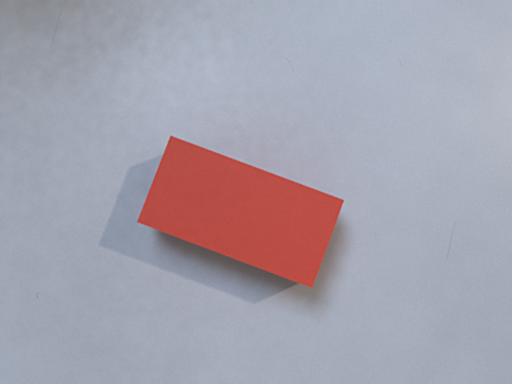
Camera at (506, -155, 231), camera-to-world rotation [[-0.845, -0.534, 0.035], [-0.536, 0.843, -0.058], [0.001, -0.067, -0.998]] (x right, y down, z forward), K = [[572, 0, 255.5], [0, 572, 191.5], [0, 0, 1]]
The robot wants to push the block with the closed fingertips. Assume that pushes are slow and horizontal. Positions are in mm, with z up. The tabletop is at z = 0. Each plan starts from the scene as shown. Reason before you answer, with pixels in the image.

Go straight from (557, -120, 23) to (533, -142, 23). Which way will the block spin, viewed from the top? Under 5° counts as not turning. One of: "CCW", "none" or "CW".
Center of mass: (241, 212)
Path: (84, 236) to (174, 221)
Looking along the push, its line passes 1 mm left of the center of mass.
That leaves almost no lever to turn it.
Answer: none

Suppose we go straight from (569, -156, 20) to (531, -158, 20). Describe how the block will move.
Center of mass: (241, 212)
Path: (114, 136) to (203, 188)
Looking along the push, its line passes 1 mm left of the center of mass.
That leaves almost no lever to turn it.
Answer: It slides along with almost no turn.
